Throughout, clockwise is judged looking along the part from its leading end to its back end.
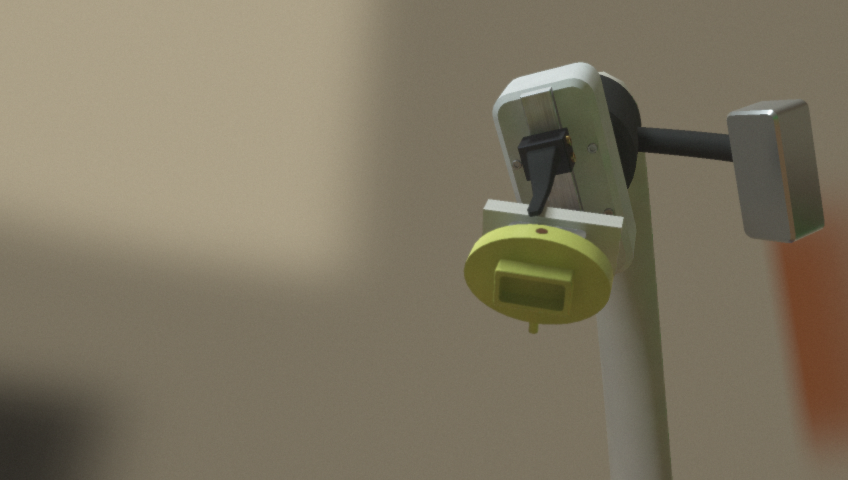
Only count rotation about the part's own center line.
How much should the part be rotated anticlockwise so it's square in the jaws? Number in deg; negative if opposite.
19

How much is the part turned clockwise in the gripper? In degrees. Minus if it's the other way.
19
